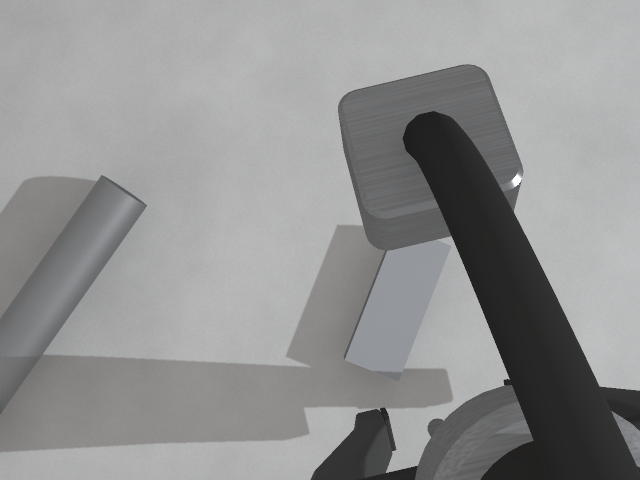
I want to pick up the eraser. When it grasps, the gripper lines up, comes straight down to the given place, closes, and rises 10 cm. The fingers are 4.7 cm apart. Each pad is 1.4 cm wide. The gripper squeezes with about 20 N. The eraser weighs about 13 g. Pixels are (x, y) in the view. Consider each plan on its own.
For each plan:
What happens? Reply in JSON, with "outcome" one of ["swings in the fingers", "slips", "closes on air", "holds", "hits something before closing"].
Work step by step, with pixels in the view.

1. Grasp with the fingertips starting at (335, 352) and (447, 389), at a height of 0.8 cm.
Way in: clear.
The fingers overlap it by 0.4 cm from their tips.
Width at the pads: 2.3 cm
Once gripped, the pads press on it head-on.
Weight: about 13 g
Center of mass: (396, 302), 2.5 cm horizontally from the middle of where it's gripped
The pads can hold that.
Answer: {"outcome": "holds"}

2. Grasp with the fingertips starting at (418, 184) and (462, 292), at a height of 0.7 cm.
Way in: clear.
The fingers overlap it by 0.6 cm from their tips.
They meet a corner or a slope.
That's too steep for friction to hold.
Answer: {"outcome": "slips"}

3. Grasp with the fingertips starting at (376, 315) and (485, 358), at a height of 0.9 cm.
Way in: a finger hits the eraser at (378, 298).
Answer: {"outcome": "hits something before closing"}

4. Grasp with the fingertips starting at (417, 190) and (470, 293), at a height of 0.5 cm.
Way in: clear.
The fingers overlap it by 0.7 cm from their tips.
They meet a corner or a slope.
That's too steep for friction to hold.
Answer: {"outcome": "slips"}

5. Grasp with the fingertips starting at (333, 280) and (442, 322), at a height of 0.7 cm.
Way in: clear.
The fingers overlap it by 0.6 cm from their tips.
Width at the pads: 2.2 cm
Once gripped, the pads press on it head-on.
Weight: about 13 g
Center of mass: (396, 302), 0.1 cm horizontally from the middle of where it's gripped
The pads can hold that.
Answer: {"outcome": "holds"}

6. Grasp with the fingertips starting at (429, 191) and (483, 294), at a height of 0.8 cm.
Way in: clear.
The fingers overlap it by 0.5 cm from their tips.
They meet a corner or a slope.
That's too steep for friction to hold.
Answer: {"outcome": "slips"}

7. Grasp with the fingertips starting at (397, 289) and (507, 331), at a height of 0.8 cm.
Way in: a finger hits the eraser at (388, 303).
Answer: {"outcome": "hits something before closing"}

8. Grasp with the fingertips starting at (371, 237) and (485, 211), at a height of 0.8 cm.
Way in: clear.
The fingers overlap it by 0.5 cm from their tips.
They meet a corner or a slope.
That's too steep for friction to hold.
Answer: {"outcome": "slips"}
